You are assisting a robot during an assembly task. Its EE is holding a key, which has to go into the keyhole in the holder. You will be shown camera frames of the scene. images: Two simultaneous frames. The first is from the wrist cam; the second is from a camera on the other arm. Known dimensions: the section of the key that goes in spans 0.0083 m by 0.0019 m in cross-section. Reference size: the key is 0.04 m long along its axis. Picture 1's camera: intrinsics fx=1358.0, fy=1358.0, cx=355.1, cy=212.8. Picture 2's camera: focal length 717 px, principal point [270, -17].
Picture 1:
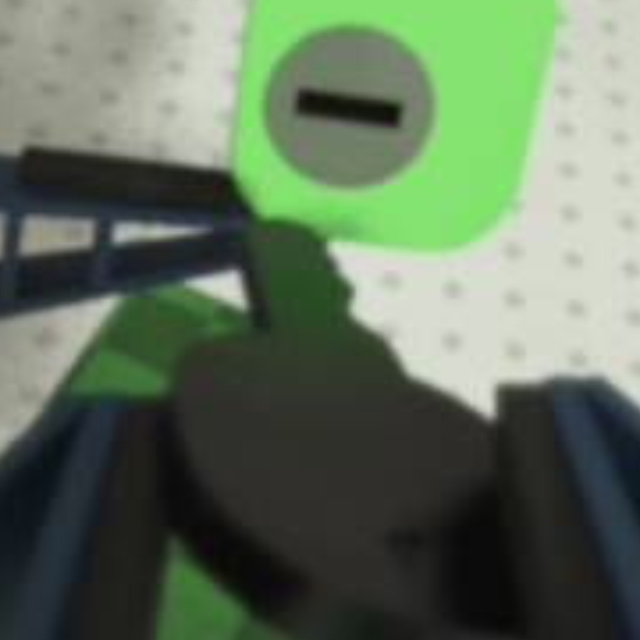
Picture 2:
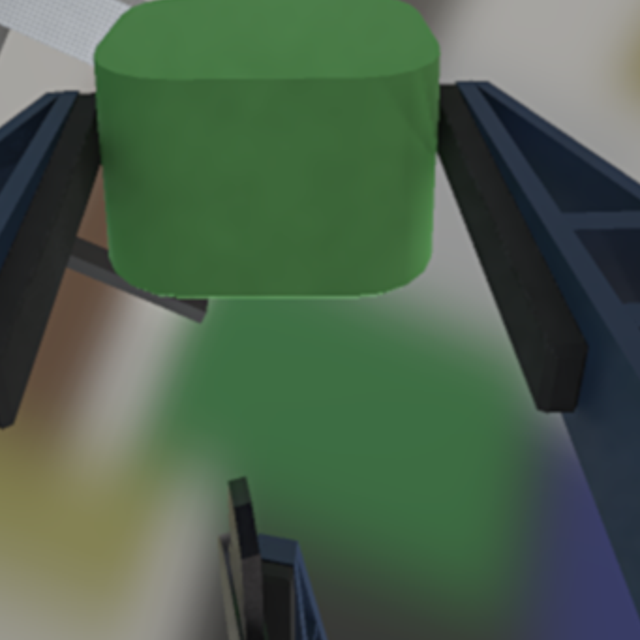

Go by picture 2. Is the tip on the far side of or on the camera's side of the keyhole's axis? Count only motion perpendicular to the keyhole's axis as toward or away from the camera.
Camera's side
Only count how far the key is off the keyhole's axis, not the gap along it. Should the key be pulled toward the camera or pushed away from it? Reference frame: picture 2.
pushed
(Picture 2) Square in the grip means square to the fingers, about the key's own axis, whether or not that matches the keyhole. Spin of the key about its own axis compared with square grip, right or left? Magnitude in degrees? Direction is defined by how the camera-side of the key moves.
Right, 26 deg
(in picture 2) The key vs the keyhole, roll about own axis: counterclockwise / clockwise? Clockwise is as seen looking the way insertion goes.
Clockwise
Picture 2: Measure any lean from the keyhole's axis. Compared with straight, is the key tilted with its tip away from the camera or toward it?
It's tilted with its tip toward the camera.
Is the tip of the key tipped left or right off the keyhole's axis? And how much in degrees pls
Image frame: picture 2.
Left, 1 deg
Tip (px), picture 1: [291, 233]
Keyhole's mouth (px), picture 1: [349, 108]
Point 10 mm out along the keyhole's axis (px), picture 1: [352, 150]
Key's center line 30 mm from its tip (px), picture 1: [386, 509]
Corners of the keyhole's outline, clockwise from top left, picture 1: [297, 87], [404, 102], [399, 129], [293, 114]
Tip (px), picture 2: [239, 491]
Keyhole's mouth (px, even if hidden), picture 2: [243, 233]
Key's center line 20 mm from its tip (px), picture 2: [246, 610]
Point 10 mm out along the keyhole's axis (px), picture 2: [246, 324]
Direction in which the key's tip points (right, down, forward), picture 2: [-0.02, -0.92, -0.39]
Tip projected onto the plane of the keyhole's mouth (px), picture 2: [231, 262]
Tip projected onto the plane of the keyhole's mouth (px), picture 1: [295, 110]
